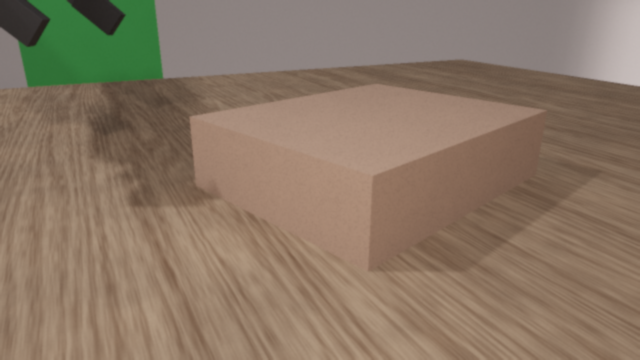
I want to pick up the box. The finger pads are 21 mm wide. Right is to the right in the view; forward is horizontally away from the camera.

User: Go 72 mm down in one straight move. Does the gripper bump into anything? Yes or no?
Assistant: No
